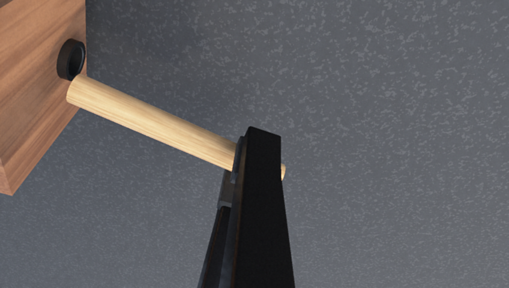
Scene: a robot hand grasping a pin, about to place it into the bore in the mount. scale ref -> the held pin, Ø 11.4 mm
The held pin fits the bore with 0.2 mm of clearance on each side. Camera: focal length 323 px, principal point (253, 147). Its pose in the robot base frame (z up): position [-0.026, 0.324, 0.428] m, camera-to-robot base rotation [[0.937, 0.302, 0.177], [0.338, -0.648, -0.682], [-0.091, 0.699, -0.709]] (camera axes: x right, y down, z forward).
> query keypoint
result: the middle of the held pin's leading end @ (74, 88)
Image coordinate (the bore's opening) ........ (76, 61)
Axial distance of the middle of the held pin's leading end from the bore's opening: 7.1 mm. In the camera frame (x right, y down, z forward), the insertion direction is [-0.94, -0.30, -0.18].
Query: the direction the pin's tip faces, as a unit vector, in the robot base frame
[-0.99, 0.11, -0.04]
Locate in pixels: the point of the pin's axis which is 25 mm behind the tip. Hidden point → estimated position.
(140, 116)
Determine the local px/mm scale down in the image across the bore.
2.5
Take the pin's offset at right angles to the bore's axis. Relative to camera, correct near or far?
Far
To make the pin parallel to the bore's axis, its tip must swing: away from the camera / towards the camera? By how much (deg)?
2° away
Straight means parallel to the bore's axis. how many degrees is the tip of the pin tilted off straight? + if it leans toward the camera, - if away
+2°
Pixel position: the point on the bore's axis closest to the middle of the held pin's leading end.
(94, 67)
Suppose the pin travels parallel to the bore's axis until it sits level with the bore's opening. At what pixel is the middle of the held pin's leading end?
(54, 81)
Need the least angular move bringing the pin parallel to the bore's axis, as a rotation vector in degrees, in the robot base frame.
[0, 2, 6]
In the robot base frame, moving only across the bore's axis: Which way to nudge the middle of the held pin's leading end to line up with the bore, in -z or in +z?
-z
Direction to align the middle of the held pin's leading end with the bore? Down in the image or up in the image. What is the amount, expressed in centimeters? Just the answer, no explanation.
1.0 cm up
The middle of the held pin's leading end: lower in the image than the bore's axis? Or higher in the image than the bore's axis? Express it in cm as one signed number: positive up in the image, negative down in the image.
-1.0
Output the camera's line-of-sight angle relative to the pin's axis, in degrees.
73
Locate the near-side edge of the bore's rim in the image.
(70, 59)
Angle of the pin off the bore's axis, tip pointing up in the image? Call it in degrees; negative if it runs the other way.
+6
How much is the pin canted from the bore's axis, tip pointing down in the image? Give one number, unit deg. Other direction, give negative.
-6
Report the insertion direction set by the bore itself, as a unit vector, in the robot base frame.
[-1.00, 0.00, 0.00]
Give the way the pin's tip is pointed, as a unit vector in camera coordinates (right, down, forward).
[-0.89, -0.40, -0.22]
